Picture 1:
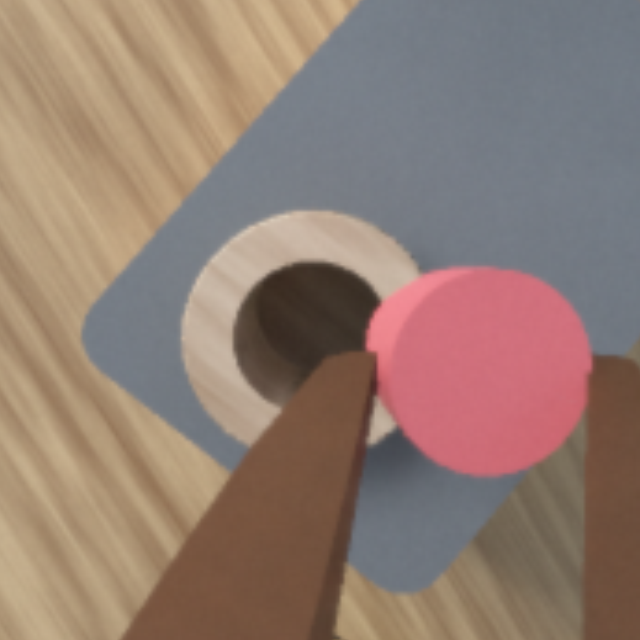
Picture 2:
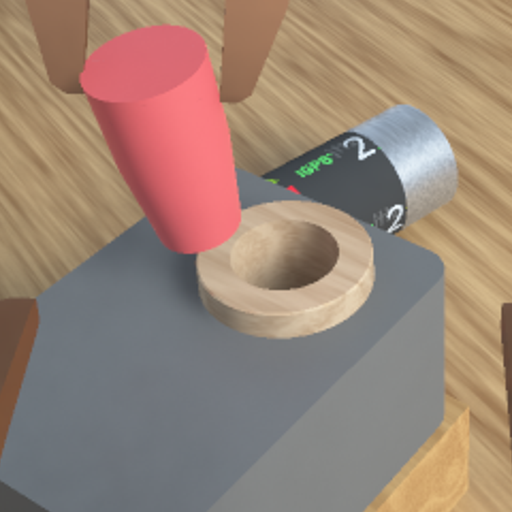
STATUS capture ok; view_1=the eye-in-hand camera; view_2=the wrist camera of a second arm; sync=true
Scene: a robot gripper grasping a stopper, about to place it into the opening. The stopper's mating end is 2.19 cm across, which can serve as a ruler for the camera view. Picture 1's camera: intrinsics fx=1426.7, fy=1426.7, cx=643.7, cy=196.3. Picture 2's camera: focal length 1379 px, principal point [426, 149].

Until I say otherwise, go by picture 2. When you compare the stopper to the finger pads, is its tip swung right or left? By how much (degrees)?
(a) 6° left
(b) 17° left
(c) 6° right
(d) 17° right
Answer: d
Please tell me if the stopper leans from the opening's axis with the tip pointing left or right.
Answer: Right
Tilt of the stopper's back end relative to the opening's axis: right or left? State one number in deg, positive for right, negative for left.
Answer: -9
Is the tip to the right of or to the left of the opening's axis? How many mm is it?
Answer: Left, 16.0 mm
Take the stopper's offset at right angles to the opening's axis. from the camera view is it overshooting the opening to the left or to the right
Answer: to the left
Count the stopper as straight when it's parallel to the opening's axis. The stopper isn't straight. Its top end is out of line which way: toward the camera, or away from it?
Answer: toward
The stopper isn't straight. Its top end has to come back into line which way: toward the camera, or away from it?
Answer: away
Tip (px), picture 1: [427, 342]
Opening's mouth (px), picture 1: [312, 337]
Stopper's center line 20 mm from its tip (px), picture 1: [456, 355]
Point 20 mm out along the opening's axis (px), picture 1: [304, 357]
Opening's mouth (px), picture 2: [284, 253]
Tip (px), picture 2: [200, 224]
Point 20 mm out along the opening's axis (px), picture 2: [277, 175]
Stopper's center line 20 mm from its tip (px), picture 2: [172, 146]
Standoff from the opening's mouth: 9.5 mm
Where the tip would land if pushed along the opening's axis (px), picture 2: [205, 260]
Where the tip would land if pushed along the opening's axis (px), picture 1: [425, 333]
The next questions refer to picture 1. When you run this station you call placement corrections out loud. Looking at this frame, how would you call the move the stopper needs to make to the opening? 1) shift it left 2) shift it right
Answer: 1
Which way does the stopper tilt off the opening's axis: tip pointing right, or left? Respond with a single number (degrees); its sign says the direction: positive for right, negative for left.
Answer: -9
